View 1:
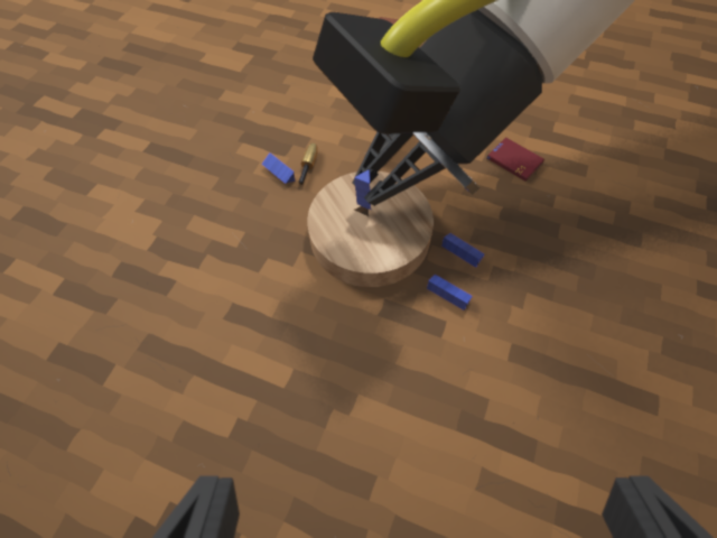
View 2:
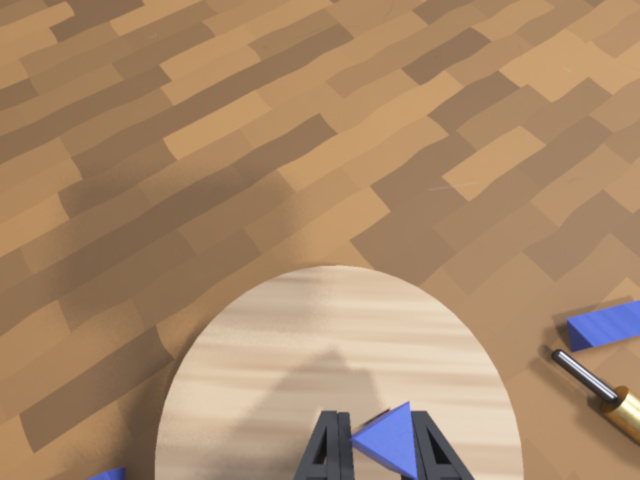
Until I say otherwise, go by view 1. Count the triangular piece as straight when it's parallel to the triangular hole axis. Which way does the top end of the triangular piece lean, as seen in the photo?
Left
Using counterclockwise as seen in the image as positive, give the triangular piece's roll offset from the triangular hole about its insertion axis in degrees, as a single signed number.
2
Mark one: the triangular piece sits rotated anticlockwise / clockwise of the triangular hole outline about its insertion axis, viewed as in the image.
anticlockwise
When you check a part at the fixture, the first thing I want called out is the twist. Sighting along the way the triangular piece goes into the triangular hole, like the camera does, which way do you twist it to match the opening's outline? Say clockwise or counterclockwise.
clockwise
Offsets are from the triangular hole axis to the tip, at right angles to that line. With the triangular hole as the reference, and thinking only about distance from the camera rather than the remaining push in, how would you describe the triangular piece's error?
Closer to the camera than the target
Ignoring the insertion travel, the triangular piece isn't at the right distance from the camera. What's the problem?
It's too close to the camera.
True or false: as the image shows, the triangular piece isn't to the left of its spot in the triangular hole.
True
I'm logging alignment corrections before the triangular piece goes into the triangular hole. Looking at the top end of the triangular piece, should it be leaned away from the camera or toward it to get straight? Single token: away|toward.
away
